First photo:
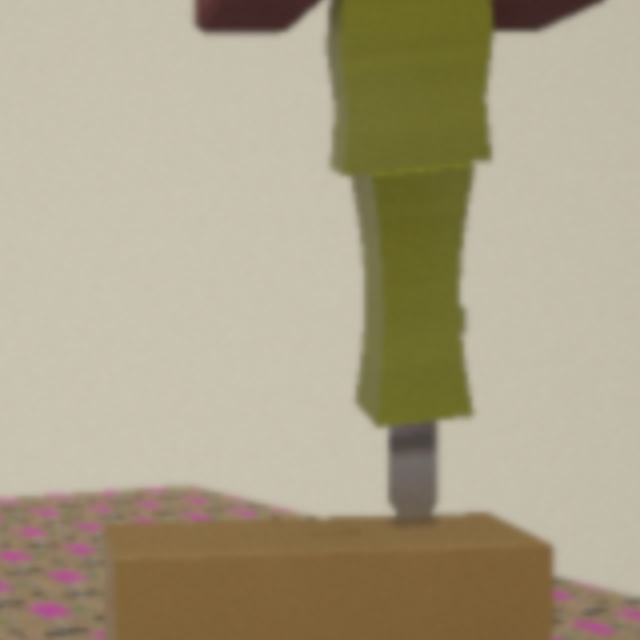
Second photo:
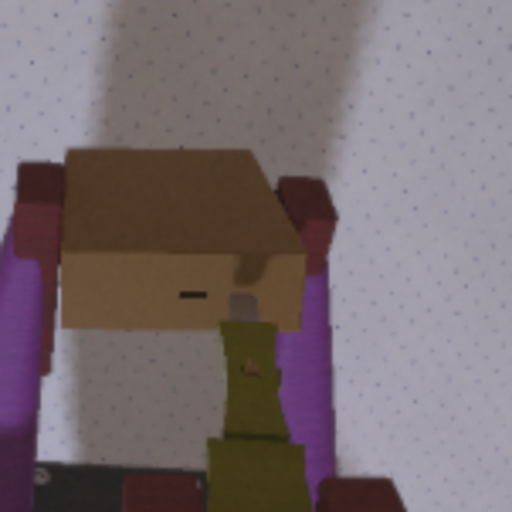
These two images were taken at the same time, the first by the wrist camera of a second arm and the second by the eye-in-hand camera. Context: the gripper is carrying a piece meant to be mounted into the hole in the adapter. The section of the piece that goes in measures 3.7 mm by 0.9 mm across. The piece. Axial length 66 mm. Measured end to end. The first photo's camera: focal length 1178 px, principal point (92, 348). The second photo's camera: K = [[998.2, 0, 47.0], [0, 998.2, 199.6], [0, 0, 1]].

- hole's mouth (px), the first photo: (335, 532)
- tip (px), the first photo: (413, 515)
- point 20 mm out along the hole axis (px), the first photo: (334, 275)
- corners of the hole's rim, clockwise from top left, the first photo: (309, 531), (358, 530), (362, 533), (312, 534)
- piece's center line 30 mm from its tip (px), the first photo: (409, 131)
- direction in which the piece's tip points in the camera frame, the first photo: [0.09, 0.95, 0.29]
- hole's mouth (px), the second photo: (193, 294)
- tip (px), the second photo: (242, 294)
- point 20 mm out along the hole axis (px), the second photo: (212, 369)
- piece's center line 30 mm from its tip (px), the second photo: (255, 468)
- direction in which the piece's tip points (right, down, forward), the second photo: [0.12, -0.55, 0.83]
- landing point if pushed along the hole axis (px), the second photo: (241, 291)
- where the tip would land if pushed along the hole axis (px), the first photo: (413, 528)
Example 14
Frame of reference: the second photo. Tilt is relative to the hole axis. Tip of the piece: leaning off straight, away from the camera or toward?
Toward
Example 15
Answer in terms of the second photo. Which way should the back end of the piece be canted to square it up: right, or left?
It should be canted right.
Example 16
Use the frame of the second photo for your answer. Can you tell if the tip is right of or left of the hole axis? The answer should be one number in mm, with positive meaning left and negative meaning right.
-6.2
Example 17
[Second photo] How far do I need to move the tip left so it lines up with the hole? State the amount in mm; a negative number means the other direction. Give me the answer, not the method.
6.2
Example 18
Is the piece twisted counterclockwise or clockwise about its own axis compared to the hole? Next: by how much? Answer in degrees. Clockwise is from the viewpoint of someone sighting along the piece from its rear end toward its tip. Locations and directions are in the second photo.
Unclear from this view: probably between 25° clockwise and 7° counterclockwise. A closer look or another angle would help.
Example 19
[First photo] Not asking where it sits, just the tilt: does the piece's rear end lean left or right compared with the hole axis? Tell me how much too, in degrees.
left, 1°
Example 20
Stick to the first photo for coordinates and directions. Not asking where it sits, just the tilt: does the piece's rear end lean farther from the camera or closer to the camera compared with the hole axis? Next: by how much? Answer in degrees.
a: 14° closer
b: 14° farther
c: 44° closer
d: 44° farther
a
